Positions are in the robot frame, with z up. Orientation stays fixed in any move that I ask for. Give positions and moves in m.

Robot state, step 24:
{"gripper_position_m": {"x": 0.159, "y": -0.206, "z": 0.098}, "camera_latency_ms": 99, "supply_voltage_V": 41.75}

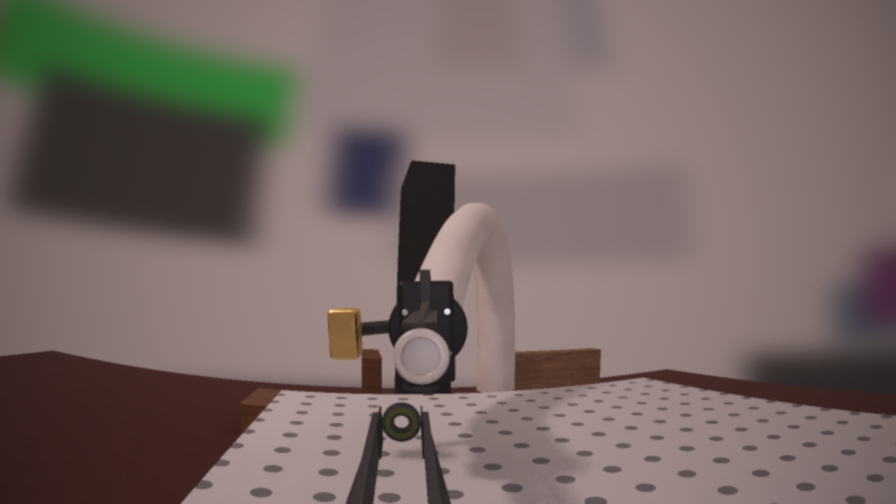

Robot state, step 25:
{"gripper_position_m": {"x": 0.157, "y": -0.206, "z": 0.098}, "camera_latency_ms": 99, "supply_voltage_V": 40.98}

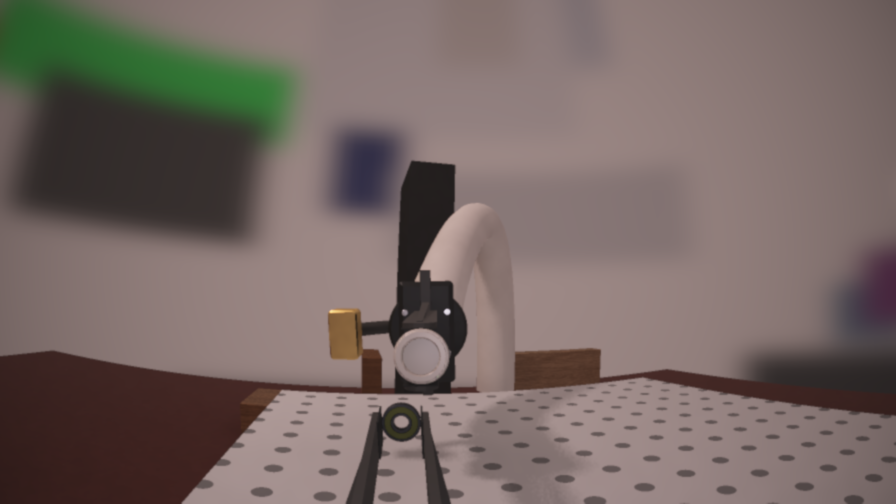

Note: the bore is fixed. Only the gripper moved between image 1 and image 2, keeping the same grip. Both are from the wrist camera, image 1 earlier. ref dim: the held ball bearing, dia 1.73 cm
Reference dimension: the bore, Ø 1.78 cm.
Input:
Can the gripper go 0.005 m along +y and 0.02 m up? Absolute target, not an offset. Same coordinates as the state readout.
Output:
{"x": 0.157, "y": -0.201, "z": 0.118}
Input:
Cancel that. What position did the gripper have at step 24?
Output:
{"x": 0.159, "y": -0.206, "z": 0.098}
